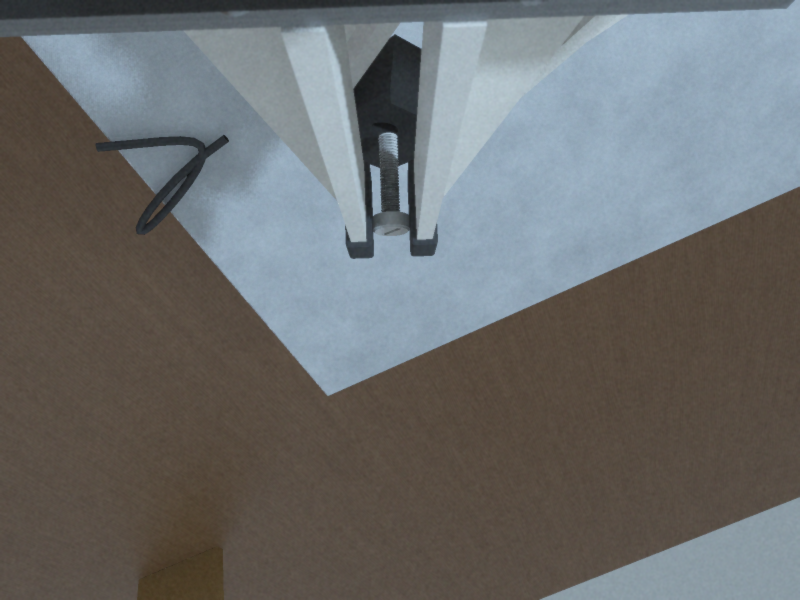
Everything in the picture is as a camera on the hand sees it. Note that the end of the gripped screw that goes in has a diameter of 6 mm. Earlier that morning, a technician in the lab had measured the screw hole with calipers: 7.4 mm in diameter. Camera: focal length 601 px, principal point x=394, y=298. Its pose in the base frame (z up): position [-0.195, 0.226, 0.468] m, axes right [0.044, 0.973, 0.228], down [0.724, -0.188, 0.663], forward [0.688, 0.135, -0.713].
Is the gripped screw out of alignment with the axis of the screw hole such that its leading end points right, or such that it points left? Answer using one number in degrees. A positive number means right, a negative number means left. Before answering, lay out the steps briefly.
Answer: Leading end at x=387, y=136
30 mm back along its center line: x=391, y=229
If it were straight, that would be at x=379, y=228
The difference has a component of 11.5 px right
At about 3.29 px/mm, that's 11.5 / 3.29 = 3.5 mm
Its back end leans asin(3.5 / 30) = 7° that way, so its leading end points left
Final answer: -7
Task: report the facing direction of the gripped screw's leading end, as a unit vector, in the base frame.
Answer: [-0.60, 0.17, -0.78]
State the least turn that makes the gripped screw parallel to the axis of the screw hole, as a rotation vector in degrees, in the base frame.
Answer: [5, 1, -4]
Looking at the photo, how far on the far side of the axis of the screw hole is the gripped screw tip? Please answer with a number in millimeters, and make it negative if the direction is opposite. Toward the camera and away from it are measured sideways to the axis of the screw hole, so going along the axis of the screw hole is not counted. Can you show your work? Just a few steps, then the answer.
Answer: Leading end at x=387, y=136, screw hole at x=383, y=129
Gap along the axis ≈ 2.7 mm
Pushed straight in, it lands at x=388, y=128
Its miss has a component of 1.3 px to the near side
Scale that way ≈ 1.42 px/mm
Offset = 1.3 / 1.42 = 0.9 mm
Final answer: -0.9
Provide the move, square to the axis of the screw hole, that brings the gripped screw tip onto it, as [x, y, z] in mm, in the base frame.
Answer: [0.5, -1.4, -0.9]
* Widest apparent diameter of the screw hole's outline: 24 px
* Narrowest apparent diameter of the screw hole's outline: 10 px
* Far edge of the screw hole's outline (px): x=383, y=134
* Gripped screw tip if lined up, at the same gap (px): x=382, y=137
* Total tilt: 7°
